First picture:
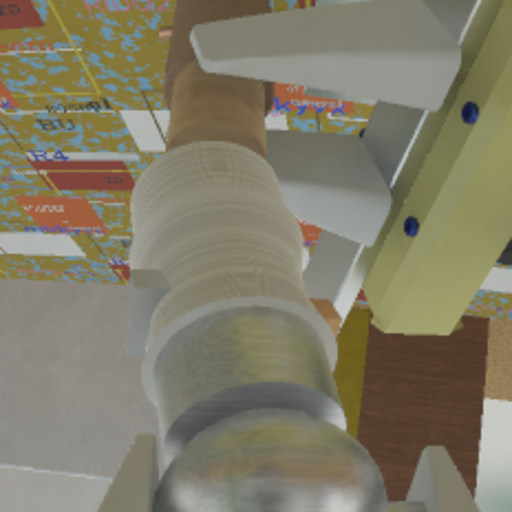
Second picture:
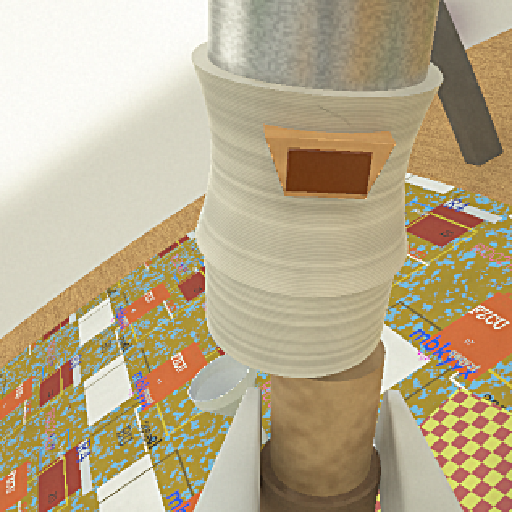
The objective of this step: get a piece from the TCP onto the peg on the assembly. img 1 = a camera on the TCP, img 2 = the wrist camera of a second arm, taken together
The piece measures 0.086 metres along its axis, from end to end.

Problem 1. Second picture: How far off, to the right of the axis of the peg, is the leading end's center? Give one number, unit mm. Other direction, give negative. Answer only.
-6.0
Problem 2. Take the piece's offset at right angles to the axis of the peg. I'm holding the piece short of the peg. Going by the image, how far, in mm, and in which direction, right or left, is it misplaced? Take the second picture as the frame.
6.0 mm, left
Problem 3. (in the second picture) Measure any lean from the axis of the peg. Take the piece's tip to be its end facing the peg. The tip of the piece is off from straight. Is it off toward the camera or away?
away
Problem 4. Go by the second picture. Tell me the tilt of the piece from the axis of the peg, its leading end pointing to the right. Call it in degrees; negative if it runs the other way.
-4
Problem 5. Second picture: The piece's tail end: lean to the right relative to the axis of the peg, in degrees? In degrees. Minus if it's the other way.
4
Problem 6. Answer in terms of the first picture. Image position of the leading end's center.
(205, 202)
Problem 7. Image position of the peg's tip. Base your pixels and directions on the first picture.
(215, 162)
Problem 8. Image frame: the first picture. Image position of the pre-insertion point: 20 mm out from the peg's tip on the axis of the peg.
(211, 225)
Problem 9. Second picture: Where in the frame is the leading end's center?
(294, 316)
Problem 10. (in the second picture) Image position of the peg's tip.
(328, 347)
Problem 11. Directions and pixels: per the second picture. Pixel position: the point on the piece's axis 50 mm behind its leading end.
(321, 17)
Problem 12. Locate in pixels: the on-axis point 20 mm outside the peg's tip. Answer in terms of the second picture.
(334, 241)
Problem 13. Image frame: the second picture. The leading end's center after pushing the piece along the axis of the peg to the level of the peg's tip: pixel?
(294, 346)
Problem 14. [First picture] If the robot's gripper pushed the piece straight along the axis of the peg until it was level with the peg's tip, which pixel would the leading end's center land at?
(206, 184)
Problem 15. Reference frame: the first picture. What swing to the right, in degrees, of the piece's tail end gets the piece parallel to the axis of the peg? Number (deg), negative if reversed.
-9
